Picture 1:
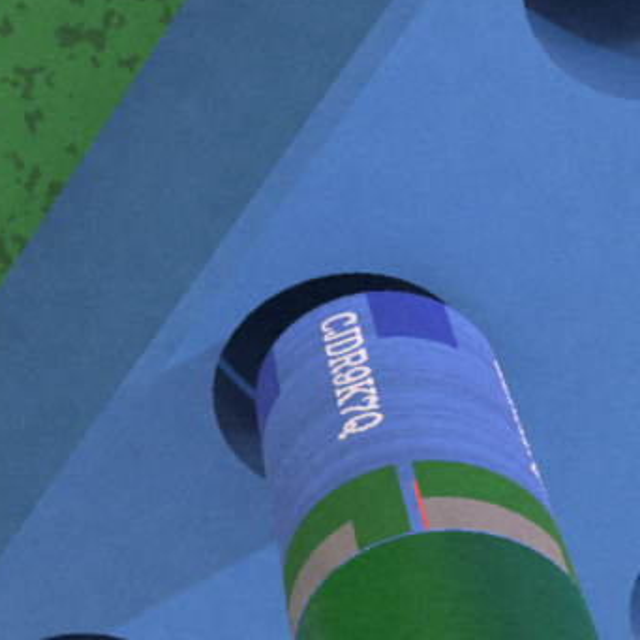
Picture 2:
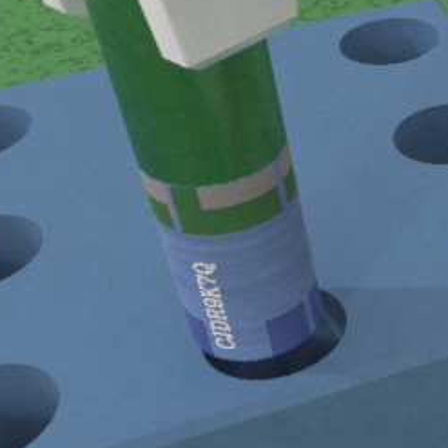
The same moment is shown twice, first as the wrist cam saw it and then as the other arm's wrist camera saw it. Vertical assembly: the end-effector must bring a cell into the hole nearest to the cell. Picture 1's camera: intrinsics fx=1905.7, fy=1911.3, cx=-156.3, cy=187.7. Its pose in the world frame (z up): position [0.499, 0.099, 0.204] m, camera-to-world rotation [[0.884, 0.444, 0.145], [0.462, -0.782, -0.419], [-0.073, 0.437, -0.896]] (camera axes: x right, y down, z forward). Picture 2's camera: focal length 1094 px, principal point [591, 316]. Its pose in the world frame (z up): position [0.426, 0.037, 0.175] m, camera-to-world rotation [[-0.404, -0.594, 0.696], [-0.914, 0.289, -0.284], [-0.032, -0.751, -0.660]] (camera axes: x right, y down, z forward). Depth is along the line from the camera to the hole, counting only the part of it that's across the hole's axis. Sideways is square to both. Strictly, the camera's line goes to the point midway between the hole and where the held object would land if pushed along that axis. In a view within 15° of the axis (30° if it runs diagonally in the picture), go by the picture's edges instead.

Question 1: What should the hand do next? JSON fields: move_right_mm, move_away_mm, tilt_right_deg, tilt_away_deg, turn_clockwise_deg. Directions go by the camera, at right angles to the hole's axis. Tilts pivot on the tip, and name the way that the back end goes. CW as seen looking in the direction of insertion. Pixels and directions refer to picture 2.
{"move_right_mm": 2.0, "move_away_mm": -1.3, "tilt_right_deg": -2, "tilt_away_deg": 1, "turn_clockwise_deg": 0}

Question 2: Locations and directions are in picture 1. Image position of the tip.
[376, 392]

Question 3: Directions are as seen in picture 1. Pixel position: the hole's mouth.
[346, 389]

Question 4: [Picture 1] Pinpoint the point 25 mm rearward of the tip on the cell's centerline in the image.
[422, 572]

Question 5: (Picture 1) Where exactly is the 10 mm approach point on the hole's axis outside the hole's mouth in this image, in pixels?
[365, 451]

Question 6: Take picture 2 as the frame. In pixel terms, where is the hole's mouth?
[274, 330]

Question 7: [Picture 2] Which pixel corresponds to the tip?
[257, 318]

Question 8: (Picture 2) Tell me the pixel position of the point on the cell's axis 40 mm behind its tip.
[201, 105]

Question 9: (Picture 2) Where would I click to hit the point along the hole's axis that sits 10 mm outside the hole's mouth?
[260, 283]

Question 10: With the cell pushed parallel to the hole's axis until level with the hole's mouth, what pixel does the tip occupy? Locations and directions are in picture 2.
[261, 328]

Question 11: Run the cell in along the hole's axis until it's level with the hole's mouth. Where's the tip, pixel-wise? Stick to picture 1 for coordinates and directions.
[371, 378]

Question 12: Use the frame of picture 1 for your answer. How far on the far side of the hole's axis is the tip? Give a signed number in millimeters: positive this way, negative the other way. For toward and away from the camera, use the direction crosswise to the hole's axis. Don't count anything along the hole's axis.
0

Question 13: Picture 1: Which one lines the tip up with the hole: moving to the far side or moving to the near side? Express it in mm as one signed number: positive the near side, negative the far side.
0

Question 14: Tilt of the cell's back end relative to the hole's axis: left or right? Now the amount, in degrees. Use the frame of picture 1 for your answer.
Left, 2.1°

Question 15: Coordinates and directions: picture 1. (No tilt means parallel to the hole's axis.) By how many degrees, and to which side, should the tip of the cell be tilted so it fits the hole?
2.1° to the left
